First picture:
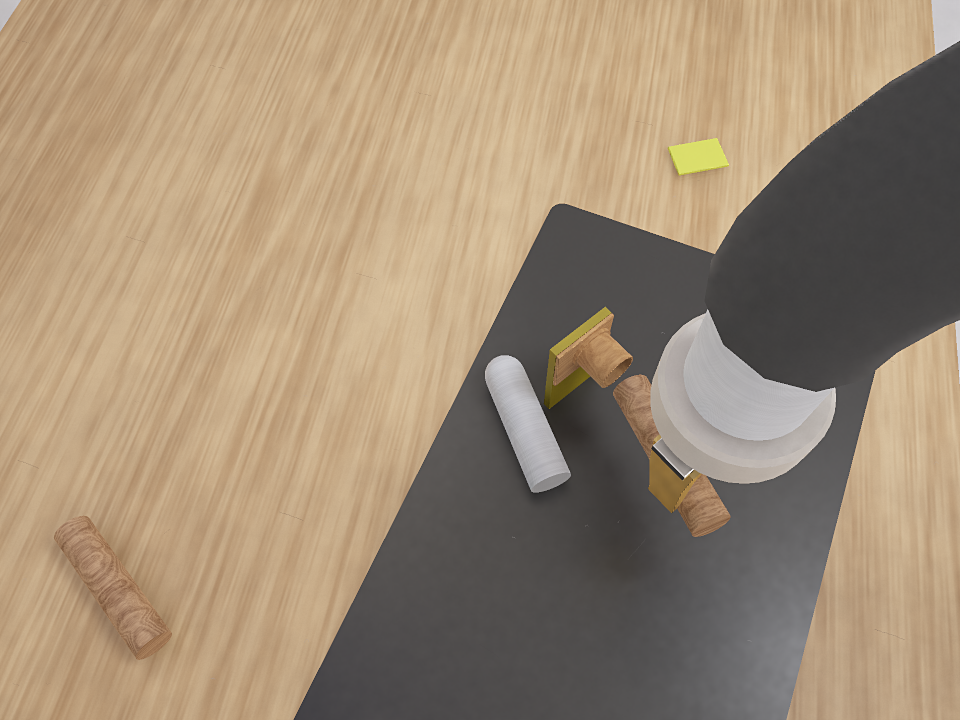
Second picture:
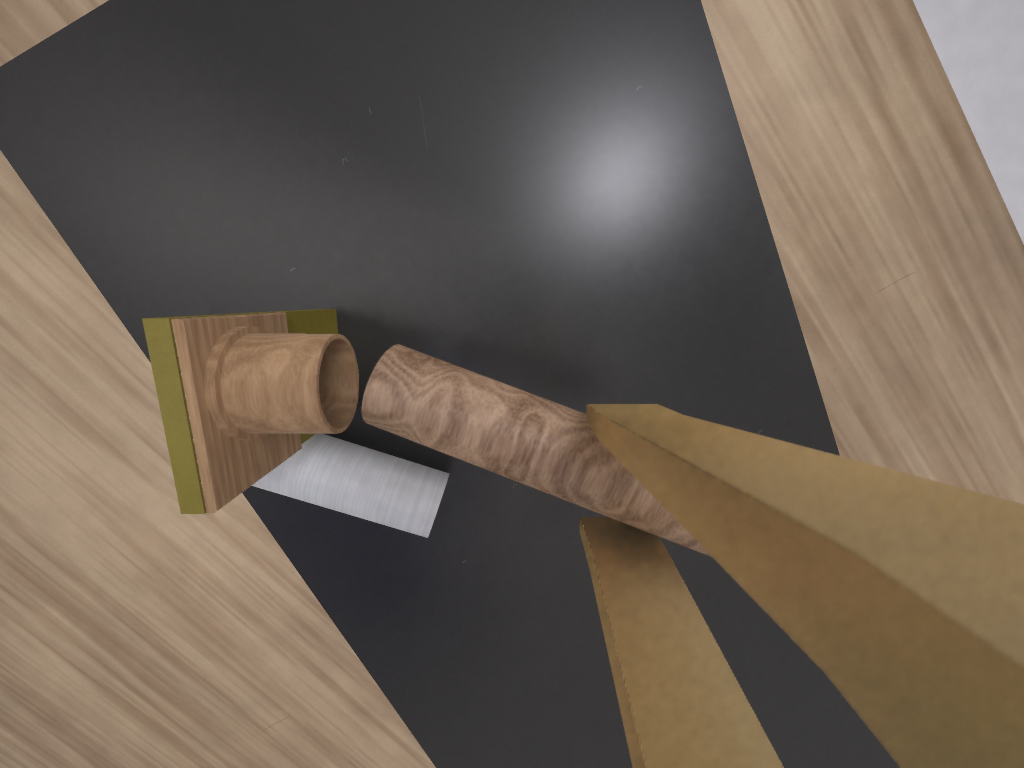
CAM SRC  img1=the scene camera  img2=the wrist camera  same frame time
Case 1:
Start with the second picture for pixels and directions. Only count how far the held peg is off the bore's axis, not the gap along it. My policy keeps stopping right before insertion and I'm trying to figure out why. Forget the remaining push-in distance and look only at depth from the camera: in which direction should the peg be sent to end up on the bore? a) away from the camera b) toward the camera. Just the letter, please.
b
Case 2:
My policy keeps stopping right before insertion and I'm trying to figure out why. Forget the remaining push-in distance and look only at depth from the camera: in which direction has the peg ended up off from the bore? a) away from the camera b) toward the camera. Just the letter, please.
a
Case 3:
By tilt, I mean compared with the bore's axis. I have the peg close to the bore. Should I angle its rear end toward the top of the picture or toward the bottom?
Top
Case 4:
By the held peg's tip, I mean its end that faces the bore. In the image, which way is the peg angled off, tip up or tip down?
Tip up
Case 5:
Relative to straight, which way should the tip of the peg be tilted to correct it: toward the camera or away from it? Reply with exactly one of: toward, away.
toward
